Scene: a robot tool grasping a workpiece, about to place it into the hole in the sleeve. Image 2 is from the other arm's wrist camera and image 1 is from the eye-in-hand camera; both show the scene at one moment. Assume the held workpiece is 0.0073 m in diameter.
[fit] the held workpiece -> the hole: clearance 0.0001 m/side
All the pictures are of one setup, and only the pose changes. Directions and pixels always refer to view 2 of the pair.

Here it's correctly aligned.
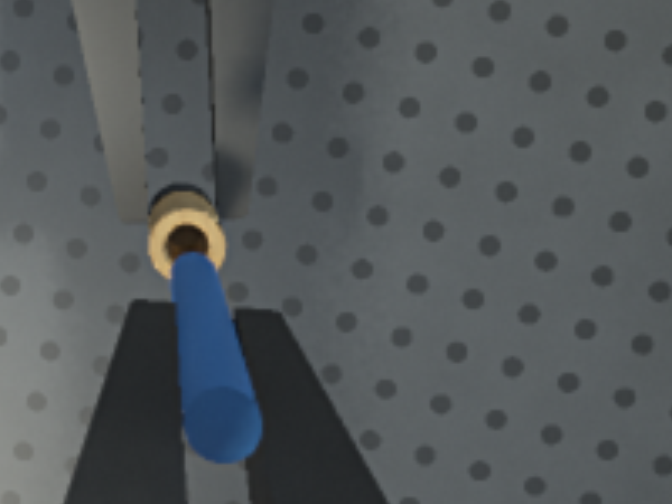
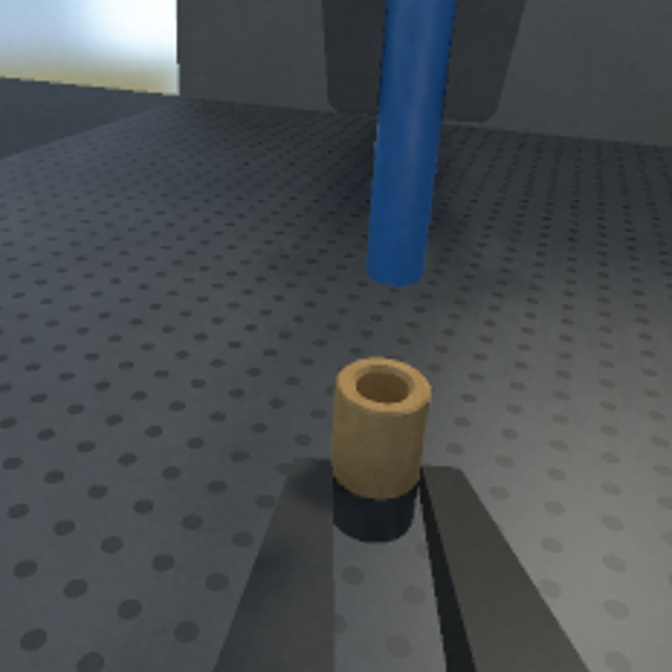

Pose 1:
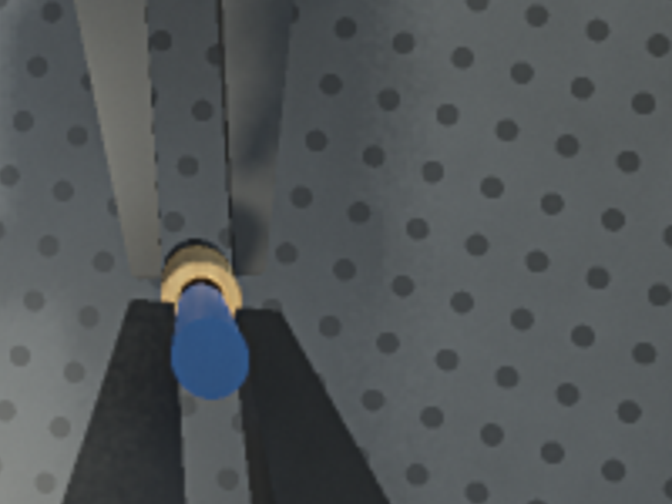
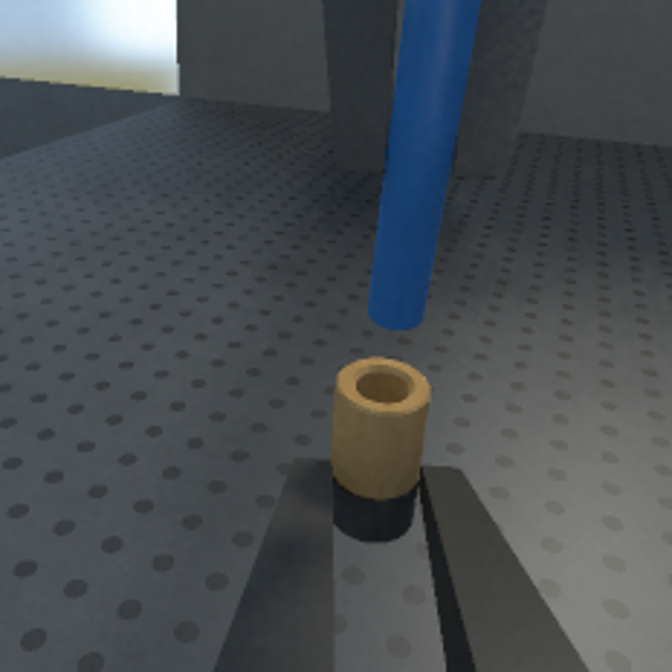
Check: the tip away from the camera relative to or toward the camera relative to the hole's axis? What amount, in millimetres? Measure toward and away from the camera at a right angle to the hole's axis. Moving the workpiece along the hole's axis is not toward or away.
toward, 1.5 mm
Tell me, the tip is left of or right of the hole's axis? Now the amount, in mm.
right, 0.7 mm
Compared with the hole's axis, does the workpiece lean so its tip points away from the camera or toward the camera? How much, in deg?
away, 7.5°
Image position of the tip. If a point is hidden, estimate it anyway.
x=395, y=312
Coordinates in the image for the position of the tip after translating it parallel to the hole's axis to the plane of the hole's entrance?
x=387, y=390

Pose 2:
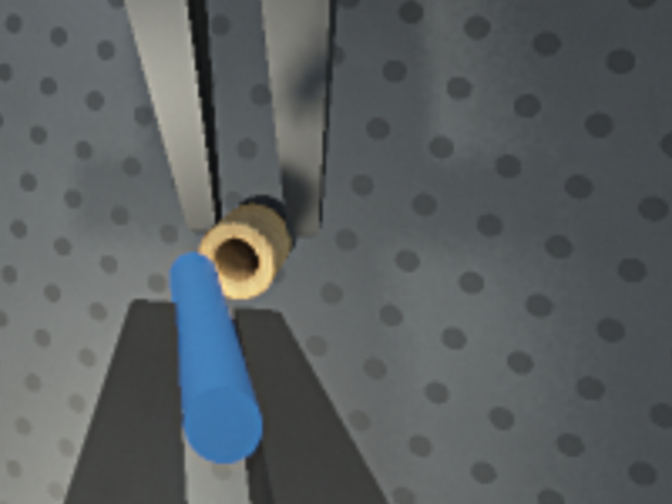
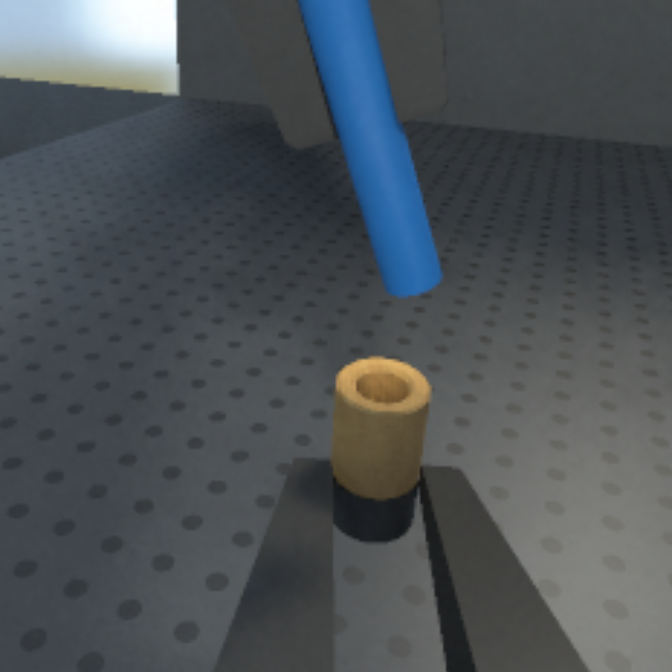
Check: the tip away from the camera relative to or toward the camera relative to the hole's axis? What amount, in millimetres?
toward, 1.8 mm
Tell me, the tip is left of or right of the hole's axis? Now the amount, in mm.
right, 2.5 mm
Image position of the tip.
x=413, y=280
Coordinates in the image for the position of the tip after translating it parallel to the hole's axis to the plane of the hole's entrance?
x=400, y=393

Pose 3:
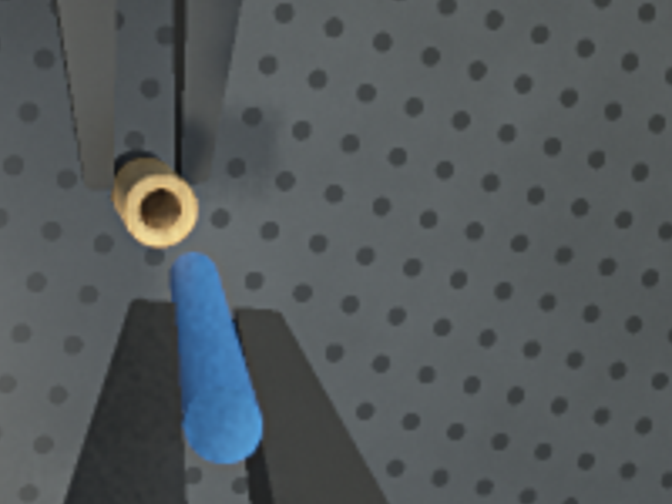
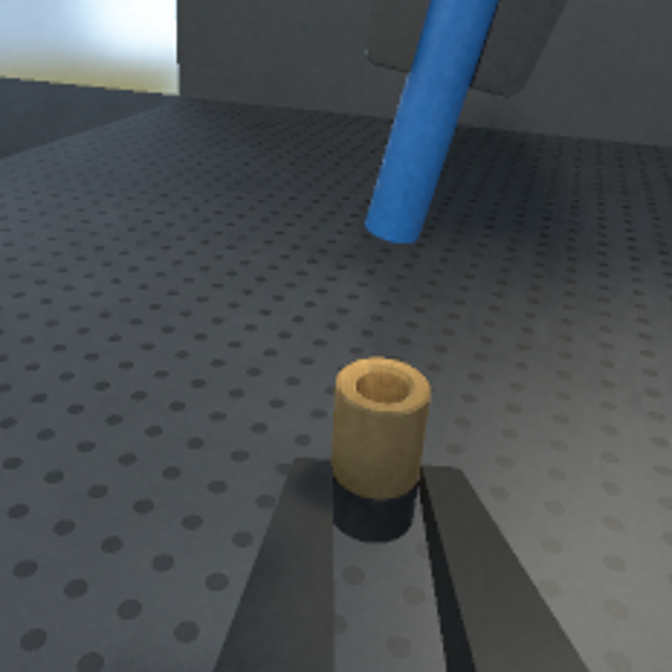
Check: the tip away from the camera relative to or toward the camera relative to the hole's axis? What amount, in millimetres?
away, 4.6 mm
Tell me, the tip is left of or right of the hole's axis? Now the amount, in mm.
left, 0.8 mm
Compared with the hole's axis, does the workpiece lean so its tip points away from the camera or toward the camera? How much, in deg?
away, 1.1°
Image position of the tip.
x=391, y=229
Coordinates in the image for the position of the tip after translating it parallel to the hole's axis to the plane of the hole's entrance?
x=379, y=363

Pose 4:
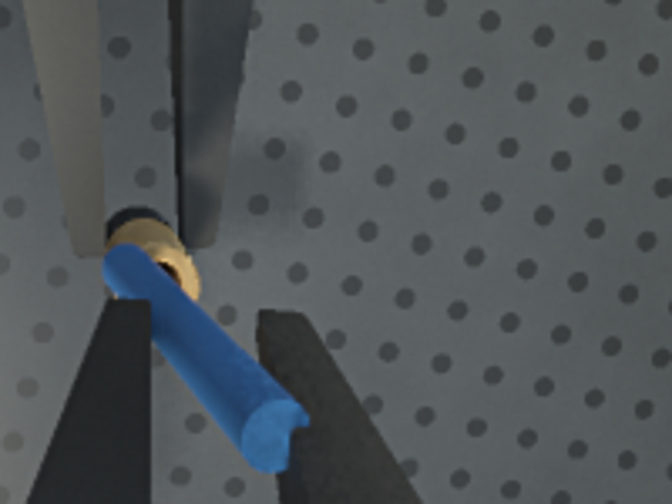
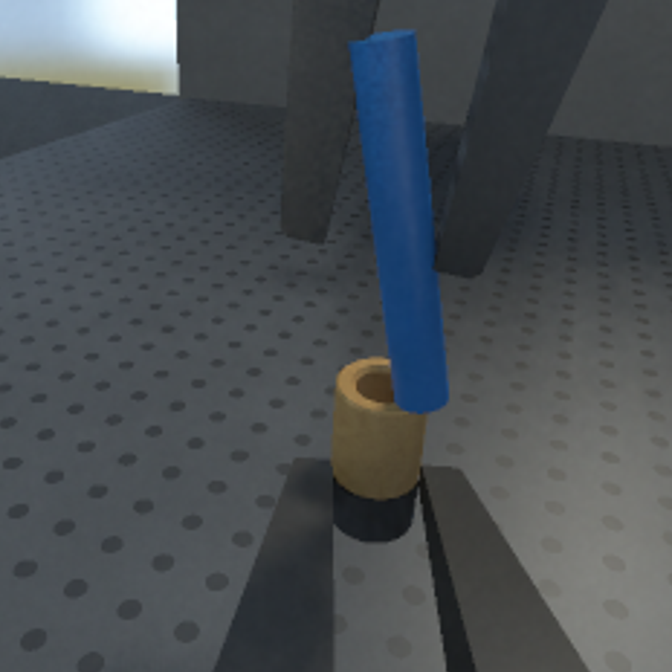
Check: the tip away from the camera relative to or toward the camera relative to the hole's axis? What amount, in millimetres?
toward, 3.0 mm
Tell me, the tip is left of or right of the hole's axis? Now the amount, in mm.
right, 5.4 mm
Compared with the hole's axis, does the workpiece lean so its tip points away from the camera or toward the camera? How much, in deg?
toward, 1.4°
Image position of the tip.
x=421, y=397
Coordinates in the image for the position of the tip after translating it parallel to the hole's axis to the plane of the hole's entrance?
x=421, y=402

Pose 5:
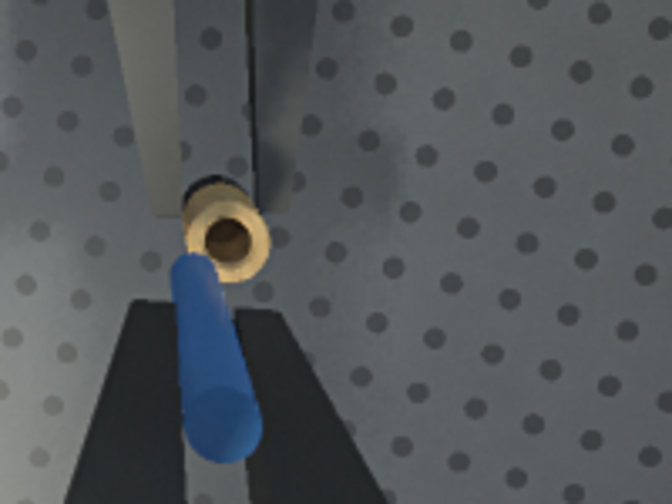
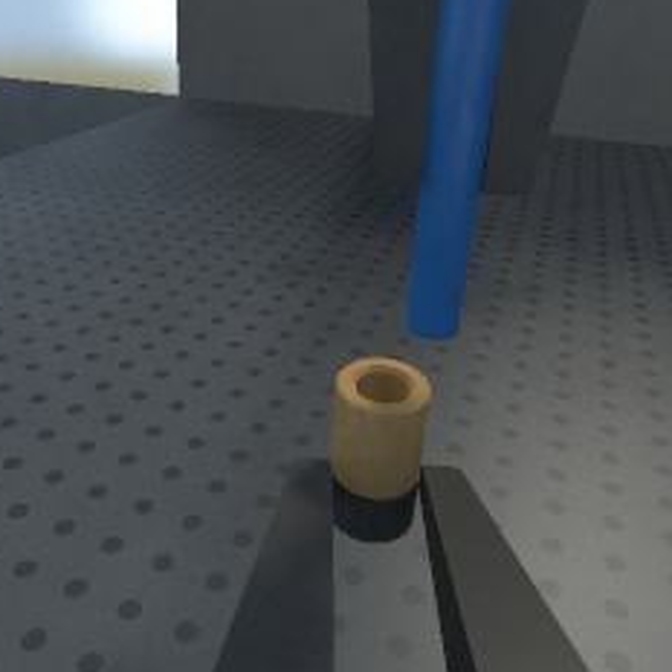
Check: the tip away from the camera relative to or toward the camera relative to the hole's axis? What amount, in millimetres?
away, 3.8 mm
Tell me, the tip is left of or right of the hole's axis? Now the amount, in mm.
right, 5.7 mm
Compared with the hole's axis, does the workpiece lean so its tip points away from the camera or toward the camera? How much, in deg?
0.0°
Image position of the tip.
x=431, y=326
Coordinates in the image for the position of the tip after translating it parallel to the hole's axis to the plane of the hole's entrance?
x=425, y=373
